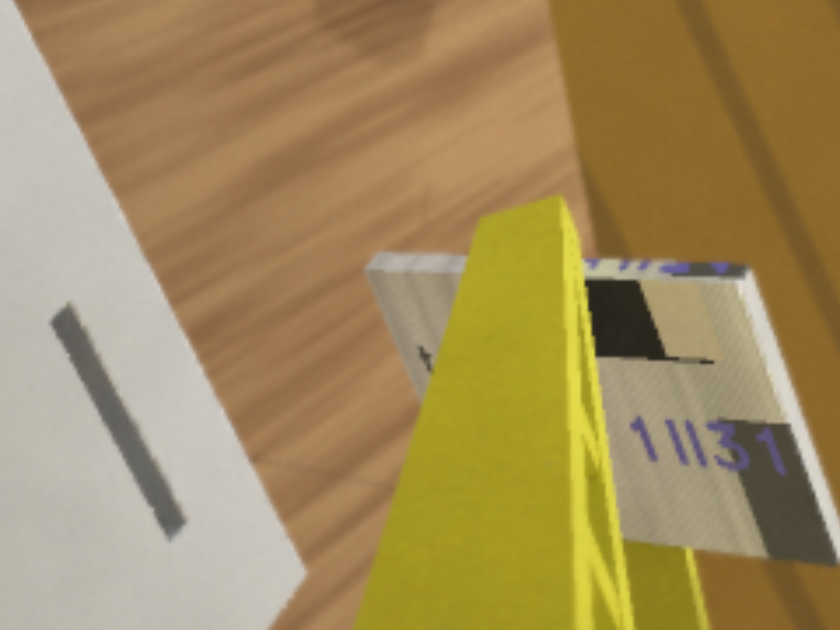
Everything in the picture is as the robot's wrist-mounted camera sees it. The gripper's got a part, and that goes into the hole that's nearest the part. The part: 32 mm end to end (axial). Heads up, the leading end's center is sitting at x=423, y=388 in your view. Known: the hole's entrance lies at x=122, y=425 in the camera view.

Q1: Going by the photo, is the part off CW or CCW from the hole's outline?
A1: It's off 2° CW.
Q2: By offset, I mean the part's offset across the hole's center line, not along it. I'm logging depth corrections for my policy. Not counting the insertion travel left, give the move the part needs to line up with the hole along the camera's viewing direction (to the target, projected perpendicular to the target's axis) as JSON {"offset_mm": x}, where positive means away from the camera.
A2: {"offset_mm": -2}
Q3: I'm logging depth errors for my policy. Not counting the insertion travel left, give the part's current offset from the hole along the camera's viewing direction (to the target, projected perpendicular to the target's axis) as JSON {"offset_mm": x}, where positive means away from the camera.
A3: {"offset_mm": 2}
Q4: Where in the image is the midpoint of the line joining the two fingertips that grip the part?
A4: x=587, y=383
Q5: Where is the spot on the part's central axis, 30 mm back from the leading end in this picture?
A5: x=769, y=417
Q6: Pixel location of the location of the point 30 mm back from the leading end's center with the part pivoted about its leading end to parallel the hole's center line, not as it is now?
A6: x=770, y=419
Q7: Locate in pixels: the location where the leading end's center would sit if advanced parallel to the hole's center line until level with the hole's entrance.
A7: x=151, y=363
